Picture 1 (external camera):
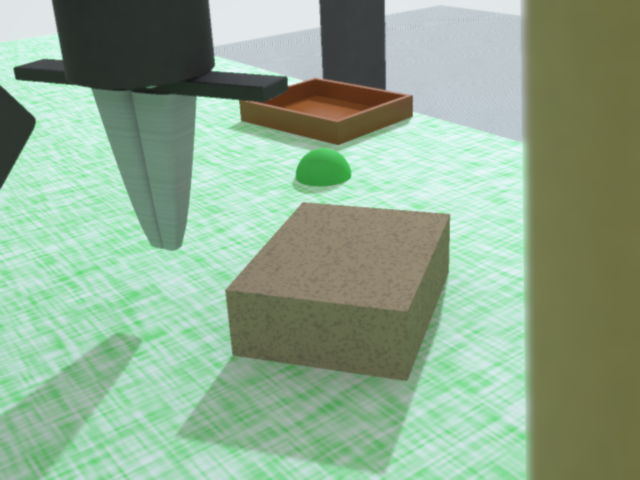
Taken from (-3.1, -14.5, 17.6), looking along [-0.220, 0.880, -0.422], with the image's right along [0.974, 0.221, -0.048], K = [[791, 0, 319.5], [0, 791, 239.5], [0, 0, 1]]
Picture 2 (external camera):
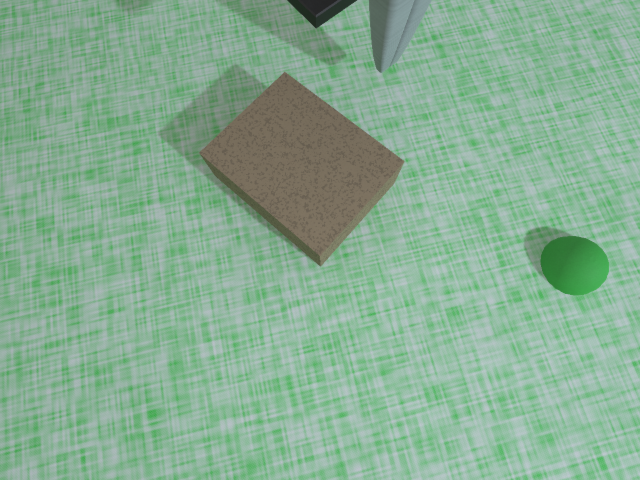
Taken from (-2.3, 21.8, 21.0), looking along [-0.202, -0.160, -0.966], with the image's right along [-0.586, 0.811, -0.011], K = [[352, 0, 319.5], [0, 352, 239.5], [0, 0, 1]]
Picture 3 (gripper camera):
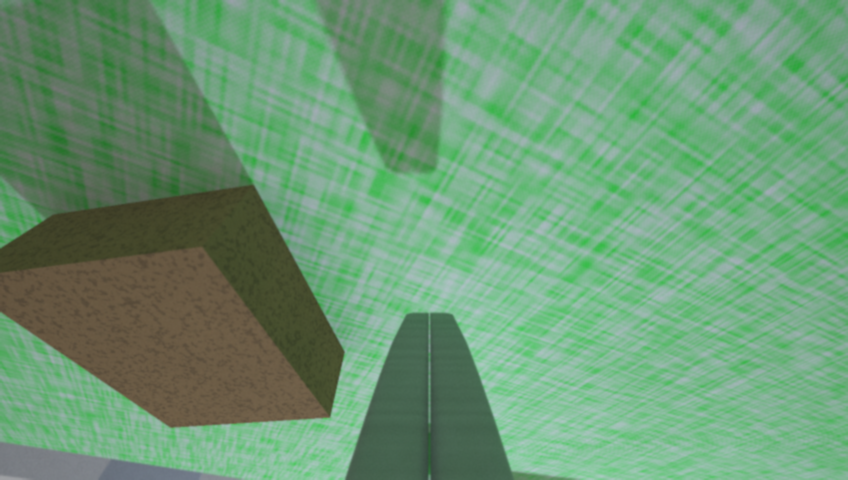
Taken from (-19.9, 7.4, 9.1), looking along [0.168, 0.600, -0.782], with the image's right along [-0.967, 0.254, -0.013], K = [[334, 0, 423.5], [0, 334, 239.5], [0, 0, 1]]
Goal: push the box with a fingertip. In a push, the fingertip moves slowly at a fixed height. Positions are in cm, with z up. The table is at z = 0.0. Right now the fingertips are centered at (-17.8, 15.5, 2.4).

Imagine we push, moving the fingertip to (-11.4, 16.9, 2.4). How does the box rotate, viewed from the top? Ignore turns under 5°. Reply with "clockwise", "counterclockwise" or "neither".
clockwise

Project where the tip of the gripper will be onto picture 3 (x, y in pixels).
(270, 365)

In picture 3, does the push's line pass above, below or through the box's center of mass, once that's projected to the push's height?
Below it

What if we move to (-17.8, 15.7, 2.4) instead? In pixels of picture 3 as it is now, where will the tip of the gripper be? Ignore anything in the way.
(430, 319)

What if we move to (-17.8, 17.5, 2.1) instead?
(442, 343)
